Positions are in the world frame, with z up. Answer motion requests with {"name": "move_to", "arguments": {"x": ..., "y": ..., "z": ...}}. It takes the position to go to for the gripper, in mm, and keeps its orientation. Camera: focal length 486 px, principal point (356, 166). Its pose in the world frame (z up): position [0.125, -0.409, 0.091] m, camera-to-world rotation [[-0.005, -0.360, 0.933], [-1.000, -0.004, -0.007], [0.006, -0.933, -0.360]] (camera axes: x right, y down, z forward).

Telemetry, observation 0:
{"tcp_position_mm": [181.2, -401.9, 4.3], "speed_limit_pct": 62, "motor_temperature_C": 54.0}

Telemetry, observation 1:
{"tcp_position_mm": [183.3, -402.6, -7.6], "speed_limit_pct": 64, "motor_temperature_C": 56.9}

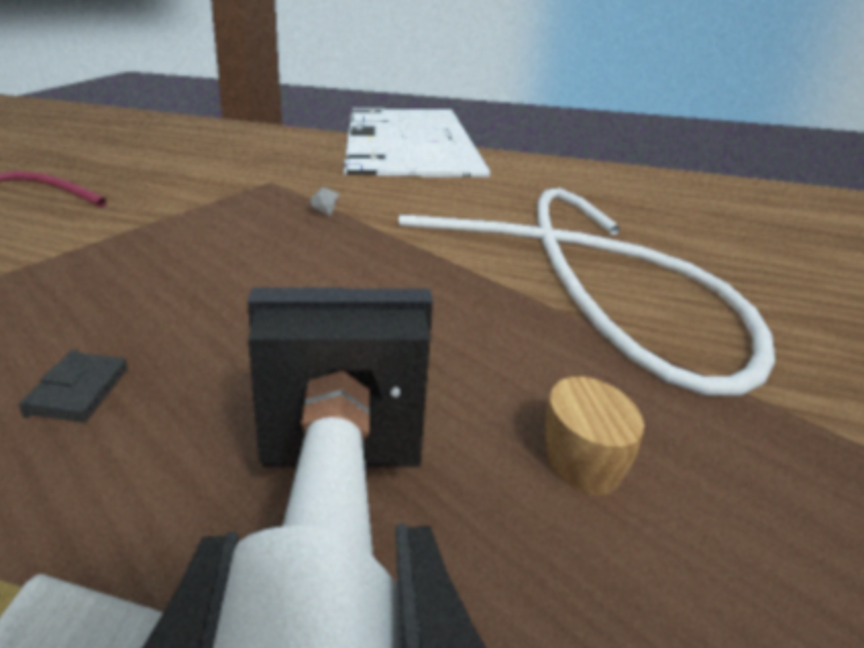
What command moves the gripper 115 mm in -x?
{"name": "move_to", "arguments": {"x": 68.3, "y": -402.6, "z": -7.6}}
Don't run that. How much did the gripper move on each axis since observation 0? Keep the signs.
[2.1, -0.7, -11.9]
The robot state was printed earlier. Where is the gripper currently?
[183.3, -402.6, -7.6]
